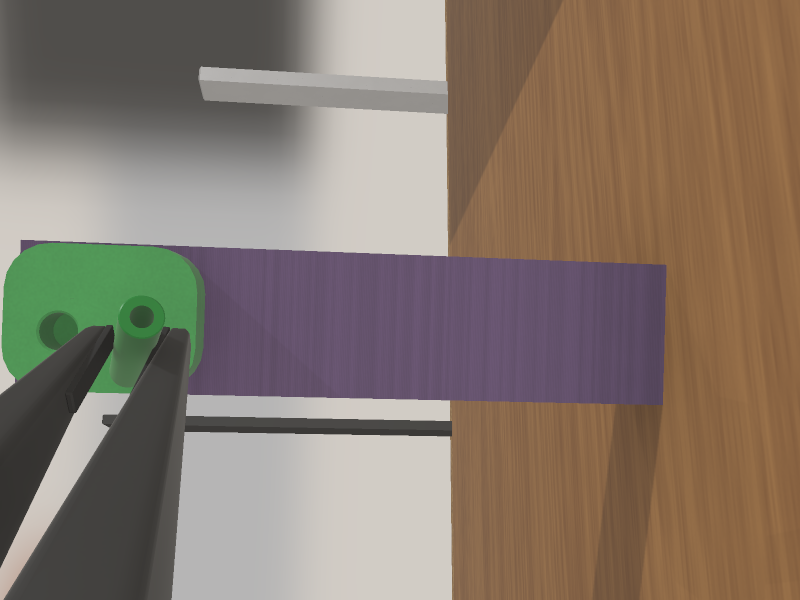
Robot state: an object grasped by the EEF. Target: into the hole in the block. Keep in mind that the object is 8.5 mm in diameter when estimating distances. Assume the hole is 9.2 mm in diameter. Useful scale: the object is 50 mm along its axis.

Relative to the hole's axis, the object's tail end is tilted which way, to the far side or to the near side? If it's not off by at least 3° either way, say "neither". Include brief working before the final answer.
Leading end at [128, 370]
30 mm back along its center line: [135, 341]
If it were straight, that would be at [93, 380]
The difference has a component of 45.3 px to the near side
At about 4.97 px/mm, that's 45.3 / 4.97 = 9.1 mm
Its tail end leans asin(9.1 / 30) = 18° that way, so its leading end points to the far side
=> Near side
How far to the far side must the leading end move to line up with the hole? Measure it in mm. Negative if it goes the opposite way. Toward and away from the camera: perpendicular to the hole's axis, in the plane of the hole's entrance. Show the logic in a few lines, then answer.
Leading end at [128, 370], hole at [57, 331]
Gap along the axis ≈ 3.2 mm
Pushed straight in, it lands at [131, 369]
Its miss has a component of 65.6 px to the near side
Scale that way ≈ 4.21 px/mm
Offset = 65.6 / 4.21 = 15.6 mm
=> 15.6
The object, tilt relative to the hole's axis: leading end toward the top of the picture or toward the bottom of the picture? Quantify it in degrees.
13° down
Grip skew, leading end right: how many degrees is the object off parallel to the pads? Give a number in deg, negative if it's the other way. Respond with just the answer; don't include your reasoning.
-20
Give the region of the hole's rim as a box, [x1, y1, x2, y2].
[38, 312, 77, 350]
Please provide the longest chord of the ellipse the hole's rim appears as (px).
39
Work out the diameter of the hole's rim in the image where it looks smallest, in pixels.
37
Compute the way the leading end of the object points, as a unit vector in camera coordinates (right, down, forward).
[-0.35, 0.28, 0.89]
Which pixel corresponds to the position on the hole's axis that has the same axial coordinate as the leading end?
[53, 331]
